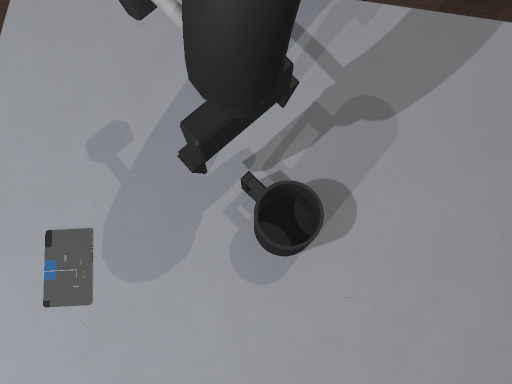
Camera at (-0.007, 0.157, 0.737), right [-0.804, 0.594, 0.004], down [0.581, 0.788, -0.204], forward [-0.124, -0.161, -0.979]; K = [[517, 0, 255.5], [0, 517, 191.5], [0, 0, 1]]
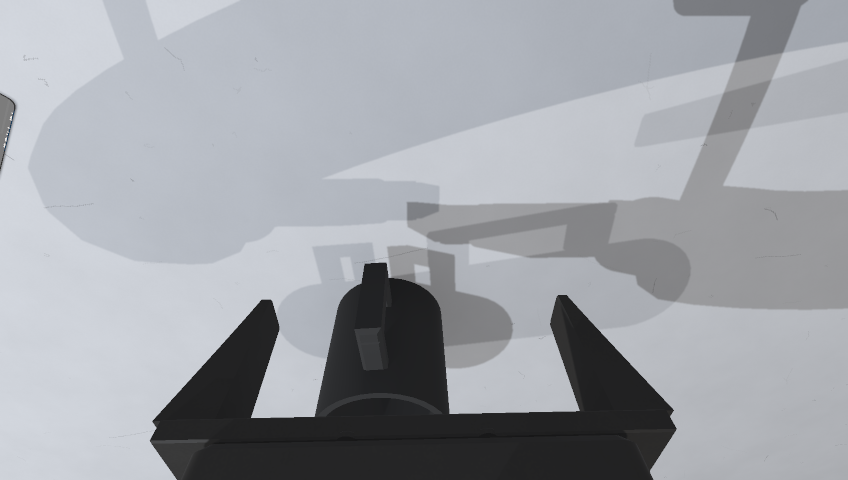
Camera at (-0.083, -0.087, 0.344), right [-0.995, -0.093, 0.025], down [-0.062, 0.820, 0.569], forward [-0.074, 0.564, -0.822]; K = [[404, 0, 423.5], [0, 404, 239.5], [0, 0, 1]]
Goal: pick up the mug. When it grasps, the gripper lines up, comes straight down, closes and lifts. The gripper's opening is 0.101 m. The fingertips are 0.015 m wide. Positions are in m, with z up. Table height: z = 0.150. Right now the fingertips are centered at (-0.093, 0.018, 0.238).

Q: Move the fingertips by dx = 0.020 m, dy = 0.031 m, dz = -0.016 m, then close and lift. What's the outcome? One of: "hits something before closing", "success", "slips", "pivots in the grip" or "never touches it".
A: never touches it

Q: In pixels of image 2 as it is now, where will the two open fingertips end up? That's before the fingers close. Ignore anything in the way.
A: (247, 335) and (479, 331)
